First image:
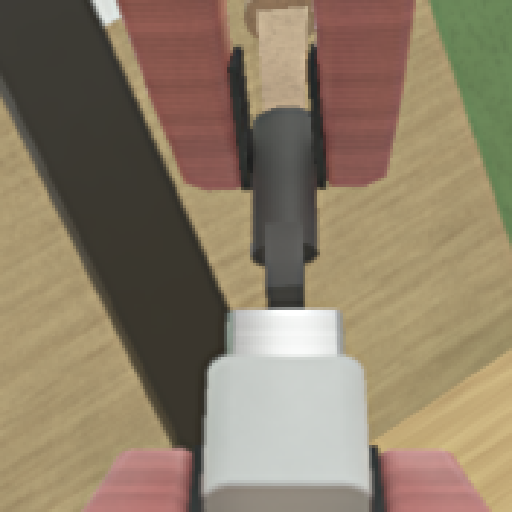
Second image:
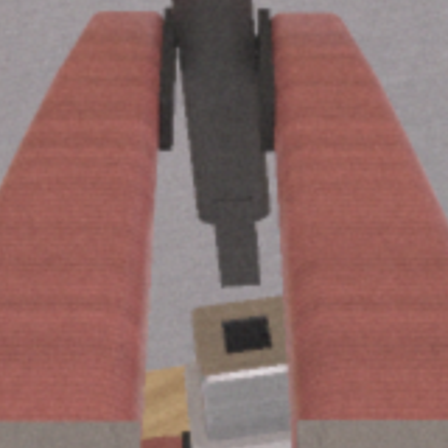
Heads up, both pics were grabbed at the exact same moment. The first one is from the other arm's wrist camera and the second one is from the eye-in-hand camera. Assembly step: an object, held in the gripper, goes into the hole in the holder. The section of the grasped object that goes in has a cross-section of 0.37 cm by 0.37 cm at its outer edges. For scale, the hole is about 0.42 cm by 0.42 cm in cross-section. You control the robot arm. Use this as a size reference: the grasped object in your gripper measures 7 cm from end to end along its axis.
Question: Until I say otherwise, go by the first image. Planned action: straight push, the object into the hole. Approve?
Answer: No. Roll the object 5° counterclockwise, as seen from its rear end. Then guide it straight in.
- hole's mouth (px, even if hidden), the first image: [285, 352]
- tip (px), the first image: [285, 301]
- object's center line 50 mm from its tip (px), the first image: [283, 44]
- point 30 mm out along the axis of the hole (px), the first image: [284, 171]
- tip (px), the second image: [240, 273]
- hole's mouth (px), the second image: [246, 334]
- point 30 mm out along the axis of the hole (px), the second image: [220, 80]
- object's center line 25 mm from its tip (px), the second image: [217, 54]
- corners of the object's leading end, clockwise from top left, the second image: [220, 261], [259, 259], [260, 285], [221, 288]
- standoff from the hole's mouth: 7.7 mm
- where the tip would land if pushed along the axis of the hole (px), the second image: [246, 333]
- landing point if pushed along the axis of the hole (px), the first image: [285, 352]
